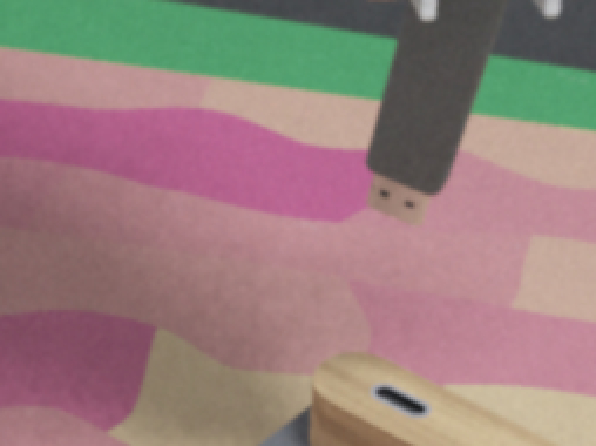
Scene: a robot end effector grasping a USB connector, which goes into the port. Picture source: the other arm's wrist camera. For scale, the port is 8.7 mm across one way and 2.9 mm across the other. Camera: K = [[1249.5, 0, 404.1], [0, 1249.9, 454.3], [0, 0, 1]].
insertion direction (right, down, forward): [-0.09, 0.75, 0.66]
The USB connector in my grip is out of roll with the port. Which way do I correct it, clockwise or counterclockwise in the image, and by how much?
Clockwise, by 17°.
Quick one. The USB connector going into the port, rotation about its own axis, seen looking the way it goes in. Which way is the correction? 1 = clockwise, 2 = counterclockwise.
1
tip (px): (394,213)
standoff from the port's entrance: 30.4 mm
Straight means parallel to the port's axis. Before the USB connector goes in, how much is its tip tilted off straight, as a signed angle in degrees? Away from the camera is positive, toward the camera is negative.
+8°
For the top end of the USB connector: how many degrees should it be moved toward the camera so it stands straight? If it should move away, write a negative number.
-8°
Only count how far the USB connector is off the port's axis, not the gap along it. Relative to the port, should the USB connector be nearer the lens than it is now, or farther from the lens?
Nearer
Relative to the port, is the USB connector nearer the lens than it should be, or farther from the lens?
Farther
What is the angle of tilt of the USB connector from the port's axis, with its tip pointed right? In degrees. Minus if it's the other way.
-9
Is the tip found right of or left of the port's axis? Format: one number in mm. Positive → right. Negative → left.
-3.7
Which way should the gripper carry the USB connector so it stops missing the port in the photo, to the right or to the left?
It should carry it to the right.
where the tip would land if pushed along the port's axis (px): (377,386)
